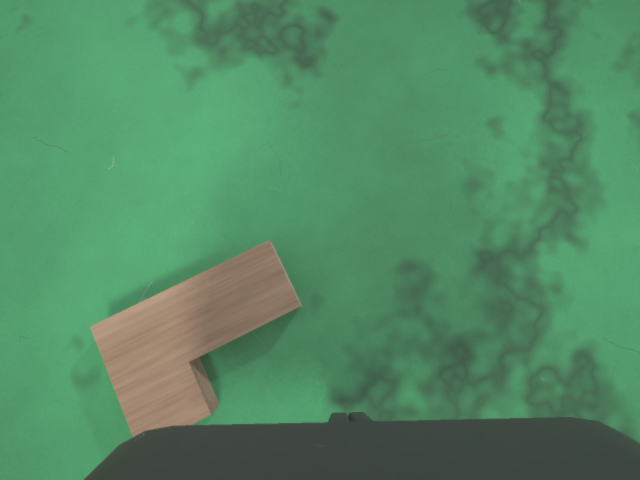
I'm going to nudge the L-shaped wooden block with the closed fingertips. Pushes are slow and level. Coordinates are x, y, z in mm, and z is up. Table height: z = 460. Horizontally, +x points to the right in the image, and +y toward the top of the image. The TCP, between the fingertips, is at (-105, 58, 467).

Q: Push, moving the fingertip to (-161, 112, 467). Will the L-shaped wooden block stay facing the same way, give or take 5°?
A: No.

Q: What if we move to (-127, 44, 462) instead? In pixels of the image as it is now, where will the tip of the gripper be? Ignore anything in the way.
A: (289, 450)
